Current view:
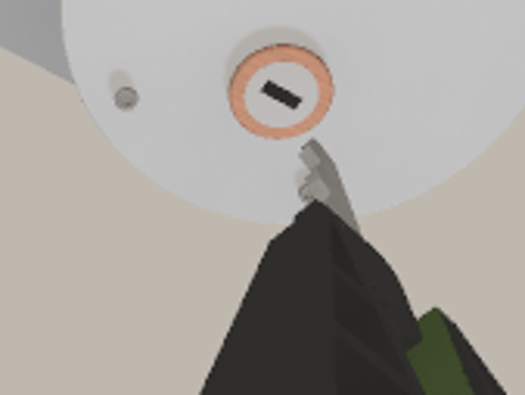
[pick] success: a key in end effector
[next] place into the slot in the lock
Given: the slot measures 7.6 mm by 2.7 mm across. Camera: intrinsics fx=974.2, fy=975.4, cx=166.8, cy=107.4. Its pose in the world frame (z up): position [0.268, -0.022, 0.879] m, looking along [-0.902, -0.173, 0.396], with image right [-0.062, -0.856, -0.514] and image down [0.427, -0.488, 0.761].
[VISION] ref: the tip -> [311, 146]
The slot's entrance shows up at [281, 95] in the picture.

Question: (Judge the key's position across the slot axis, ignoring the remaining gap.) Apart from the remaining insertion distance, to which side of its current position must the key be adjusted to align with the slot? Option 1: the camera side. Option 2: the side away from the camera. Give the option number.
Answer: 1
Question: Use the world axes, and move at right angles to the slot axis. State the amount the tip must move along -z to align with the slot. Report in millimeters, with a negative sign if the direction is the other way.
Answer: -0.5
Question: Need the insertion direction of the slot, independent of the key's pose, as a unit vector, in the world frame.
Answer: [-0.99, 0.10, 0.00]
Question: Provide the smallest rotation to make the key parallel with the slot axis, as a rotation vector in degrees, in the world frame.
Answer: [0, -1, 0]
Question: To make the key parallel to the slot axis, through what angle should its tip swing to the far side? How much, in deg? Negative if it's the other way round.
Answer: -1
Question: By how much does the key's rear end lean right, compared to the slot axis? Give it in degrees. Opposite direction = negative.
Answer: 1
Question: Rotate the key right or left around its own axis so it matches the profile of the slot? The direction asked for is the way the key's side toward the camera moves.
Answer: left
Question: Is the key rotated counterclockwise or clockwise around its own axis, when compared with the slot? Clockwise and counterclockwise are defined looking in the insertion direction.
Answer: clockwise
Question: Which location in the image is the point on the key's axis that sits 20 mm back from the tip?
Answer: [334, 212]
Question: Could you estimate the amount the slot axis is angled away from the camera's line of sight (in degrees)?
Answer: 29°
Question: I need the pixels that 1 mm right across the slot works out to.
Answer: 5.6
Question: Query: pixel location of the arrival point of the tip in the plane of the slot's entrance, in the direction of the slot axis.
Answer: [298, 101]
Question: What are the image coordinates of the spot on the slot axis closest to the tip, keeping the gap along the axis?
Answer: [294, 139]
